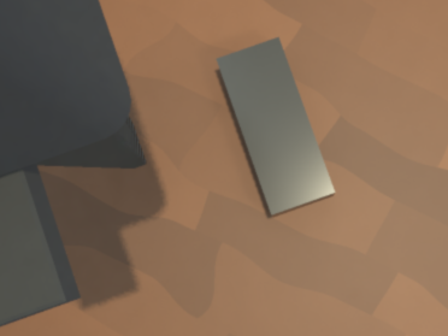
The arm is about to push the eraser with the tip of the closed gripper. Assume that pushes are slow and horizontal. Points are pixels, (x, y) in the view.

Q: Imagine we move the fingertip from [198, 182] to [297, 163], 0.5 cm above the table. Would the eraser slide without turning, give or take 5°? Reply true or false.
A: false
